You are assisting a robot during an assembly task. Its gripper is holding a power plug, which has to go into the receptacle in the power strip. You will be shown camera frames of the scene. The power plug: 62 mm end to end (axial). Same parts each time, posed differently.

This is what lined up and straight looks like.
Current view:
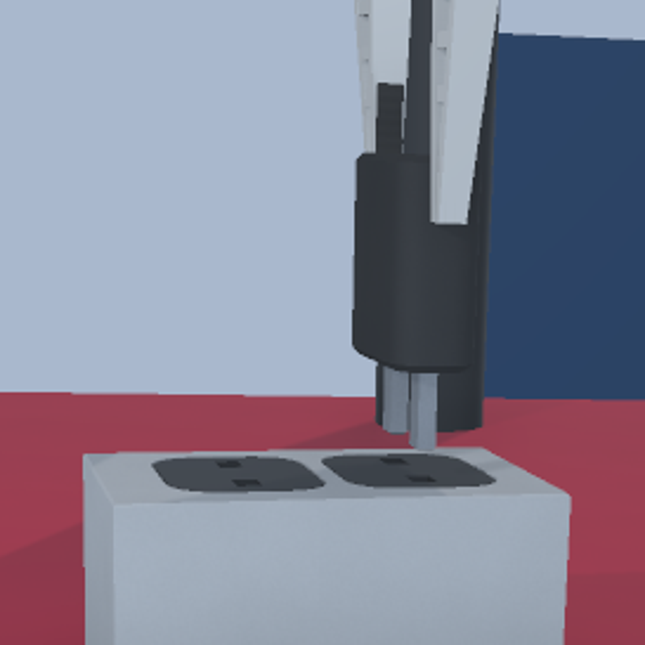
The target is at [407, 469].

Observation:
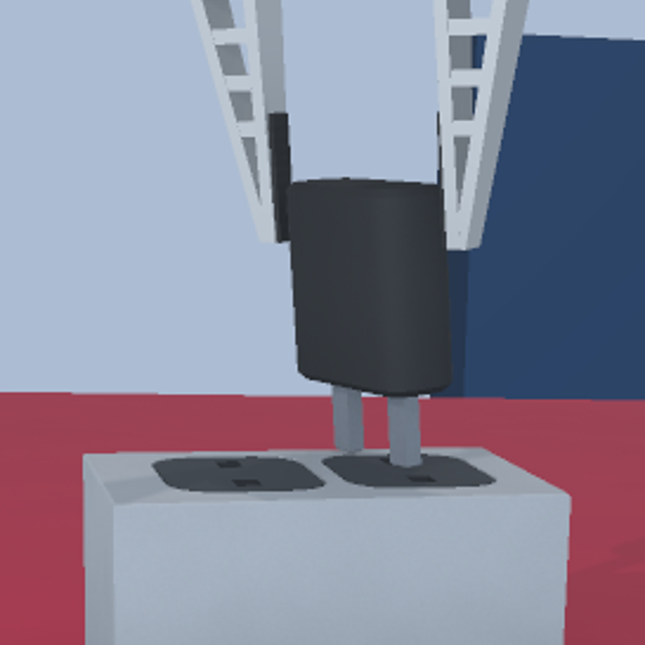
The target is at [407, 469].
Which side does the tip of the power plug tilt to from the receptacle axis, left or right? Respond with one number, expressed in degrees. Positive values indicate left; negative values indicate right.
-4
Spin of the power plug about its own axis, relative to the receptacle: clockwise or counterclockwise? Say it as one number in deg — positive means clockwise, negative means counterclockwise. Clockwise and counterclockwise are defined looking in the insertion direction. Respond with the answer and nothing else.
-21
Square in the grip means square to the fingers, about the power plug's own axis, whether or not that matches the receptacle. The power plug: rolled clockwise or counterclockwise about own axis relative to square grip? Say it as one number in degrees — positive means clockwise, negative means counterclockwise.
20
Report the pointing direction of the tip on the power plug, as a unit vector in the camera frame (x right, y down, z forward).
[0.04, 0.96, 0.29]

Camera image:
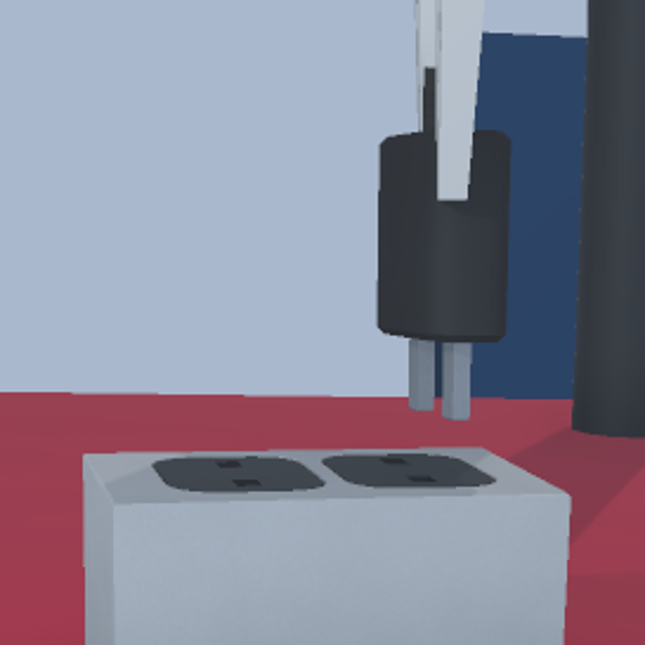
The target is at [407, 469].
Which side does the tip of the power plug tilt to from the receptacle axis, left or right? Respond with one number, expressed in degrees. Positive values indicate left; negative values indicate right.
-1
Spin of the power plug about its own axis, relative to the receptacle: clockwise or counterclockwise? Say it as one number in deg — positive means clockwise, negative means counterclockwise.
-4
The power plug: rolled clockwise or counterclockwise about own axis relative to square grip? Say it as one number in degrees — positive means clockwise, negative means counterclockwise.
-16
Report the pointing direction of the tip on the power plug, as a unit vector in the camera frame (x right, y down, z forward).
[-0.02, 0.98, 0.18]

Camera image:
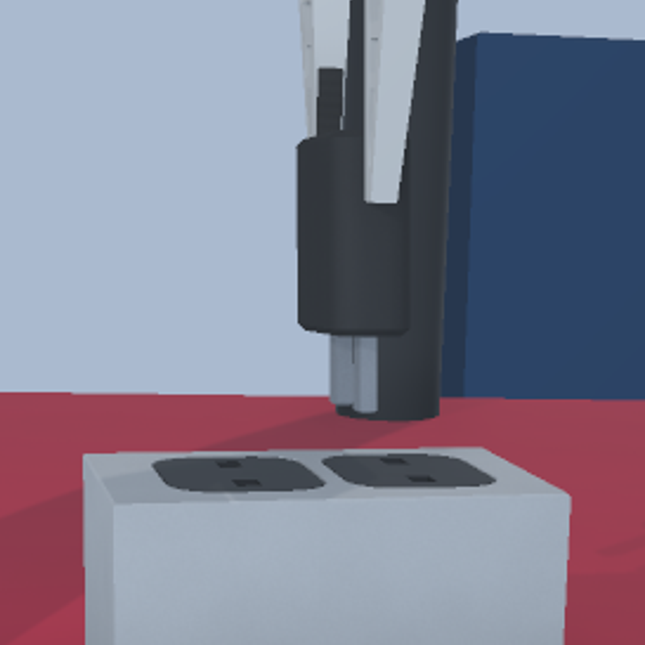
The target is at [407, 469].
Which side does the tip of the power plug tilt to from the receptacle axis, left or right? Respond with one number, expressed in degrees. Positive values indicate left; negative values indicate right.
-2
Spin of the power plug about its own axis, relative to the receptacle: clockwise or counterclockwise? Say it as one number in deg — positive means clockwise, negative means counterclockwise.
0
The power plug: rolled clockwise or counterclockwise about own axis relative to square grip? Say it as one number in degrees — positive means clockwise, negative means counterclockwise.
0
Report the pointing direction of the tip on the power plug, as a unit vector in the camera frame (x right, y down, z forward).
[0.00, 0.98, 0.17]

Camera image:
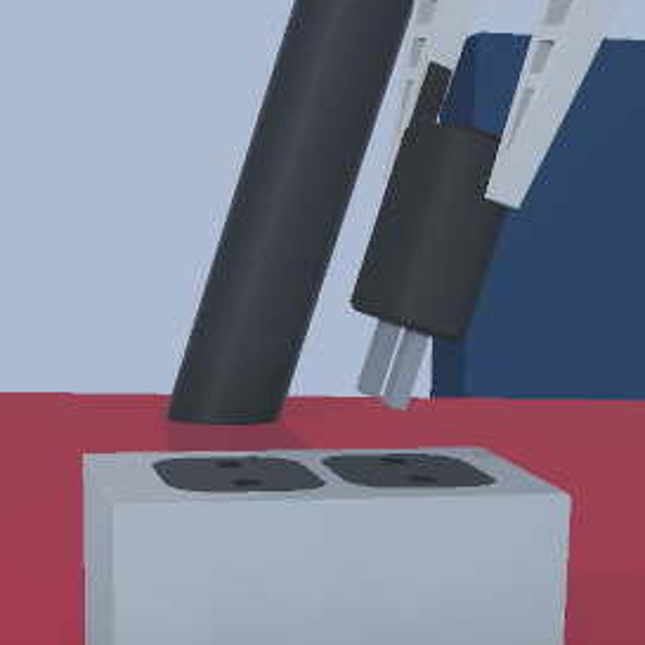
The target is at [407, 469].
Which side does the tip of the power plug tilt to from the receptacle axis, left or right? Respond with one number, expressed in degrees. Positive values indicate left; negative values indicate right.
16
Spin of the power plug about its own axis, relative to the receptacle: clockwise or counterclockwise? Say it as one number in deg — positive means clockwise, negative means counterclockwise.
0
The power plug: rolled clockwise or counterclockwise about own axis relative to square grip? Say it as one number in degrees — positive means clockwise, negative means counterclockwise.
10
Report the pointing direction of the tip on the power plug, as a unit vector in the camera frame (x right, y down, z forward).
[-0.31, 0.94, 0.13]

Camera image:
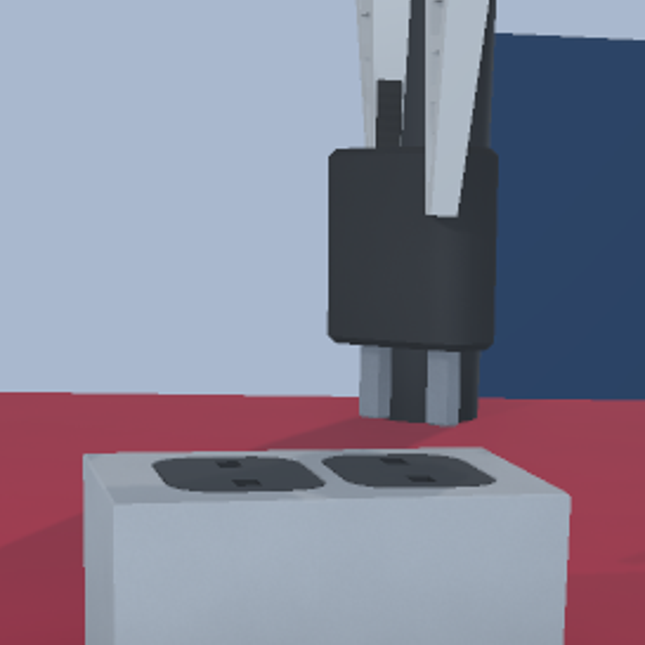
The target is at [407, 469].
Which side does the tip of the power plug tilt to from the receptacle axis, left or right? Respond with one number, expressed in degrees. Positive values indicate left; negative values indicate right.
-1
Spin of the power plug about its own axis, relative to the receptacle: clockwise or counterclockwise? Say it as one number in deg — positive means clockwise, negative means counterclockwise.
-30
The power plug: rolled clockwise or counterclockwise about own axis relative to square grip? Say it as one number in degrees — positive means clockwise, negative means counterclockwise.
-30
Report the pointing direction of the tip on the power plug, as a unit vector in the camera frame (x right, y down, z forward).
[-0.02, 0.98, 0.18]

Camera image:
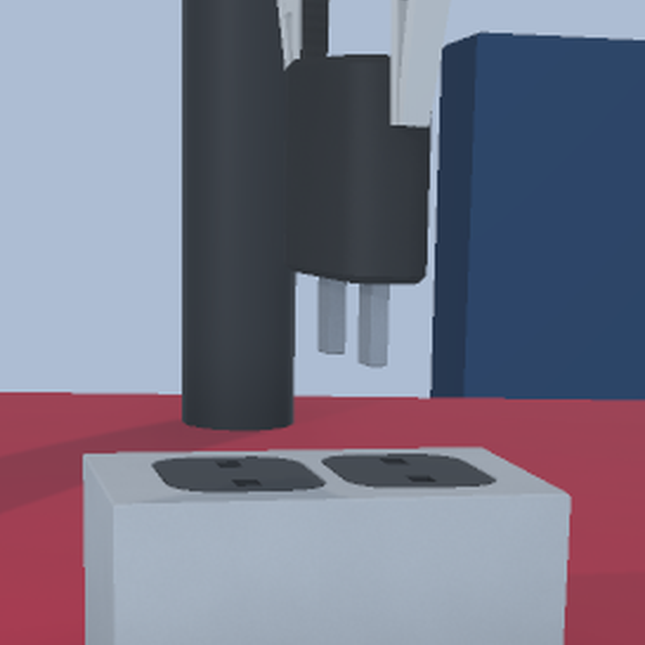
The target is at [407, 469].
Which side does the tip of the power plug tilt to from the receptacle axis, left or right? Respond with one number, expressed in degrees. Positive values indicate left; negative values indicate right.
0
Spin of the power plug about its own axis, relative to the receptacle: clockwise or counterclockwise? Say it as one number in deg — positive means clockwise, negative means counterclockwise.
-10
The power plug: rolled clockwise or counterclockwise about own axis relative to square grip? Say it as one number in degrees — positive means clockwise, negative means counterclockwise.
1
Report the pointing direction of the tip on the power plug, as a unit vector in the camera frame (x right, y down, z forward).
[-0.04, 0.97, 0.23]
